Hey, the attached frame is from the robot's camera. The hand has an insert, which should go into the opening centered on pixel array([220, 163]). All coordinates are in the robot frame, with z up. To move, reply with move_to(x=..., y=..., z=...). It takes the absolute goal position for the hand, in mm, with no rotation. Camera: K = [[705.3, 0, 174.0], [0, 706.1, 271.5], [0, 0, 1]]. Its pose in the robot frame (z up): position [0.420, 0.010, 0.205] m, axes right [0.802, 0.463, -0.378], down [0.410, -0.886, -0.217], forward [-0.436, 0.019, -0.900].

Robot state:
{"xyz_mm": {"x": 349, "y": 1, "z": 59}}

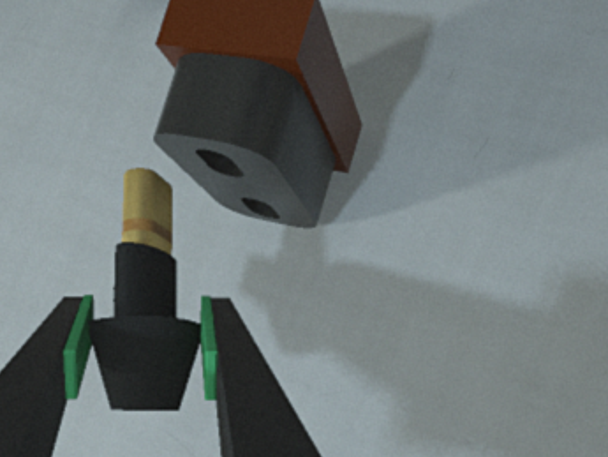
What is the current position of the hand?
{"x": 349, "y": 1, "z": 59}
